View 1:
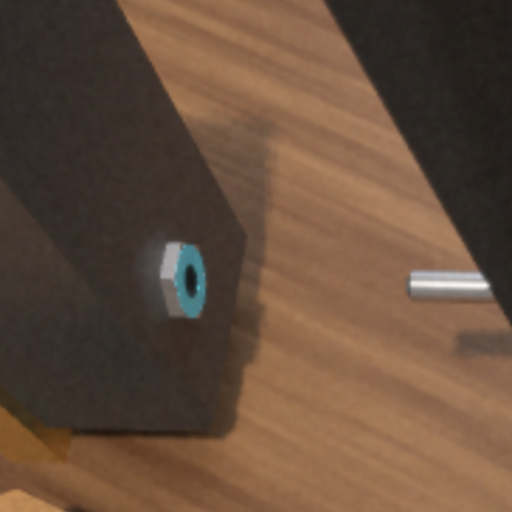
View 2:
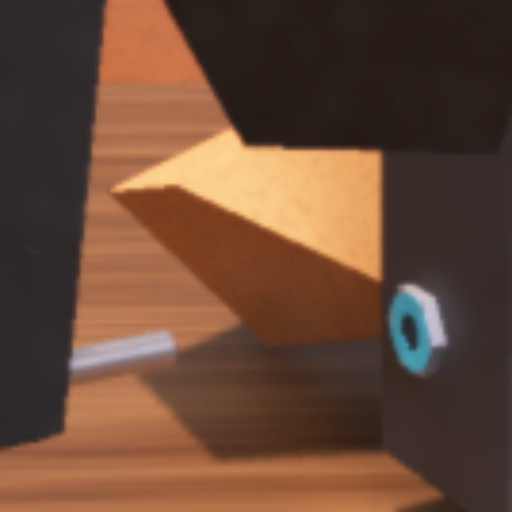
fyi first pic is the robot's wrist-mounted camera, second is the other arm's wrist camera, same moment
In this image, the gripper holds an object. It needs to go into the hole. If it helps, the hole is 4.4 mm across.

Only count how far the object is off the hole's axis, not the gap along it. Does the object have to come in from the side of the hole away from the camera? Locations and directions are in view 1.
No
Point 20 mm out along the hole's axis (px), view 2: [252, 362]
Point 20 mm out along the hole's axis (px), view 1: [346, 284]
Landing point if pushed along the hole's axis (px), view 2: [402, 303]
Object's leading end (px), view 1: [408, 285]
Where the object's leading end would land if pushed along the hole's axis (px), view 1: [180, 281]
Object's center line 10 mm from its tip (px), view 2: [87, 364]
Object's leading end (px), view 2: [173, 347]
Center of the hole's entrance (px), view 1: [190, 281]
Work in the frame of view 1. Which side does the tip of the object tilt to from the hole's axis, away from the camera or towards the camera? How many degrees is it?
1 deg towards
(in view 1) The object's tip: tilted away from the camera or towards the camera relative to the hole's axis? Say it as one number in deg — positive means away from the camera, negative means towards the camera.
-1
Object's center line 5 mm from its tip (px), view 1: [448, 286]
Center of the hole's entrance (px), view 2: [410, 331]
